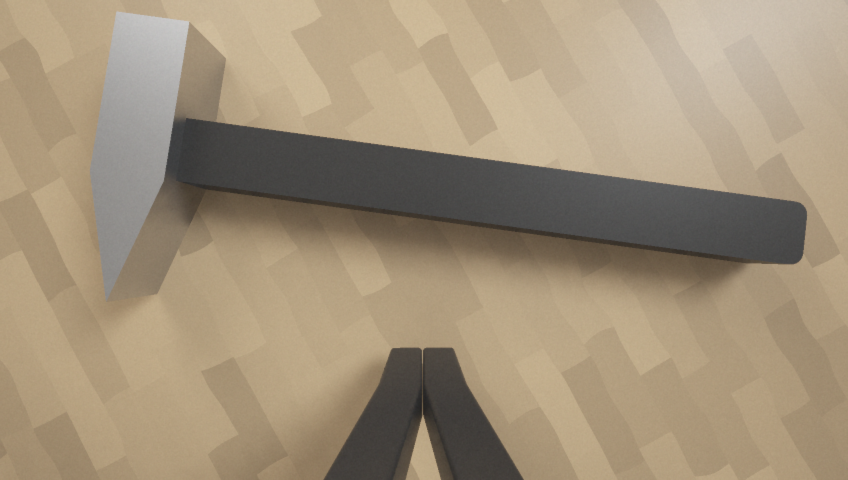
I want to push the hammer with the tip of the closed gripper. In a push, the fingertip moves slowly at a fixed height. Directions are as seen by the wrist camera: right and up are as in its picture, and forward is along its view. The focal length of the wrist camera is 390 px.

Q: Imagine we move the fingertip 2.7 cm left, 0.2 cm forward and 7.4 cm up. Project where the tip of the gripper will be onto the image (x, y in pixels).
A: [339, 130]

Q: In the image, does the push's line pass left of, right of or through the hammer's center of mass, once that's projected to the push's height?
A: Right of it

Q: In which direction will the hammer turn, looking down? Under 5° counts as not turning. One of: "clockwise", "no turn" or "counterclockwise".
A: counterclockwise

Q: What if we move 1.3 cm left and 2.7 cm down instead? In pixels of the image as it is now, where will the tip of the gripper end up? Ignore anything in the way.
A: [382, 451]

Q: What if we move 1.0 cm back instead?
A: [422, 376]

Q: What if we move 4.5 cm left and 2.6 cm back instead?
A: [241, 399]

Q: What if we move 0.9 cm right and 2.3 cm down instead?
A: [449, 436]

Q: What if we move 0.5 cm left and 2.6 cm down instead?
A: [405, 448]
